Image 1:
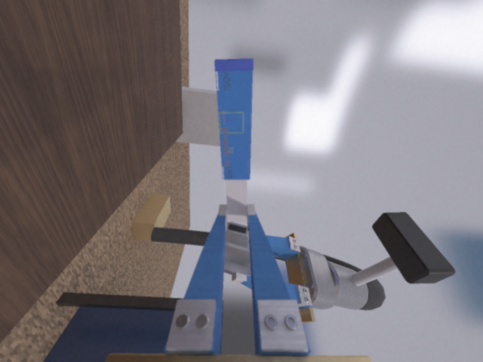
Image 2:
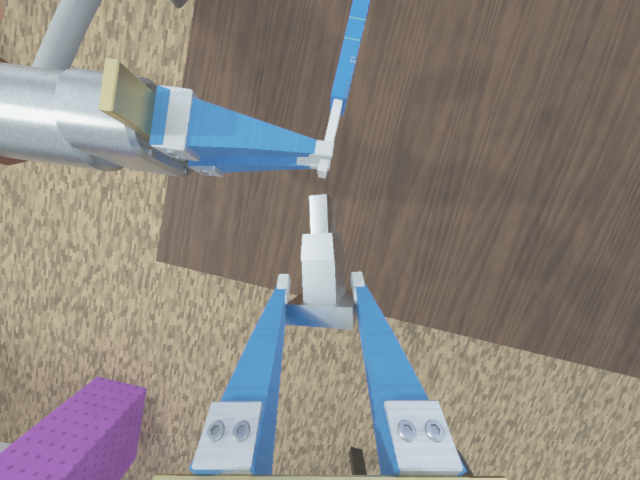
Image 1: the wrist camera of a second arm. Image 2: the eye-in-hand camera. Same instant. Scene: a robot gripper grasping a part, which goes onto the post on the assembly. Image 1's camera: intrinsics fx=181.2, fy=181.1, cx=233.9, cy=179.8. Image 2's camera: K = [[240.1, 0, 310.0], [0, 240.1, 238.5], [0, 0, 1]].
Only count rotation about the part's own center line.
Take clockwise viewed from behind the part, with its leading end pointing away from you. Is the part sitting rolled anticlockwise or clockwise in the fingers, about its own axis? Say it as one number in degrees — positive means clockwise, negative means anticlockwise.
-14.9
